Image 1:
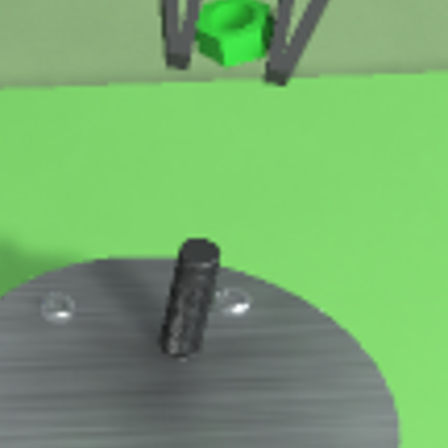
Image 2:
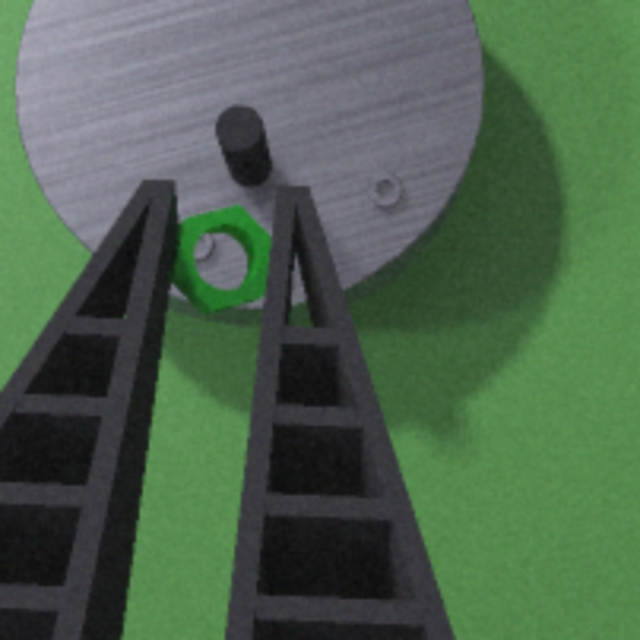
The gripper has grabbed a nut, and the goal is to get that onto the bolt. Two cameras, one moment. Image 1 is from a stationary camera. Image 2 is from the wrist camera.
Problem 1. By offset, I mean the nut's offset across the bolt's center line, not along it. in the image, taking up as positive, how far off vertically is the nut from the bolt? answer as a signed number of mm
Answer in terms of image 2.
-21 mm
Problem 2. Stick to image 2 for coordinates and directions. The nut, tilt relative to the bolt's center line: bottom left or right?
Left
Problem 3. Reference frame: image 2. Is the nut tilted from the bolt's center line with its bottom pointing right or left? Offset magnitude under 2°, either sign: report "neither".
Left
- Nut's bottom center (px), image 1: (237, 44)
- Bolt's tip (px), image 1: (200, 250)
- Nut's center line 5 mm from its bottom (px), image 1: (232, 17)
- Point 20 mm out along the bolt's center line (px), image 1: (223, 147)
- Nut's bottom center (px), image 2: (216, 264)
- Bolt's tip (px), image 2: (239, 127)
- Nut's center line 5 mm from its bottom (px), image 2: (226, 256)
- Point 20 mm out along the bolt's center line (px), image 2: (224, 77)
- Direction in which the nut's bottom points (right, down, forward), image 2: [-0.31, 0.17, 0.94]
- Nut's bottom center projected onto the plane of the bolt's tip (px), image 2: (233, 296)
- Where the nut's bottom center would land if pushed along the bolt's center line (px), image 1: (213, 156)
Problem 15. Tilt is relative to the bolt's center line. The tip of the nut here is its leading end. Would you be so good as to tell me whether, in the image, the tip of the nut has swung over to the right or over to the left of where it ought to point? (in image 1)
It has swung 17° over to the right.
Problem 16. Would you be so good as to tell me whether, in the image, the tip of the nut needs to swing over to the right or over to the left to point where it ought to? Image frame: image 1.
It needs to swing 17° over to the left.
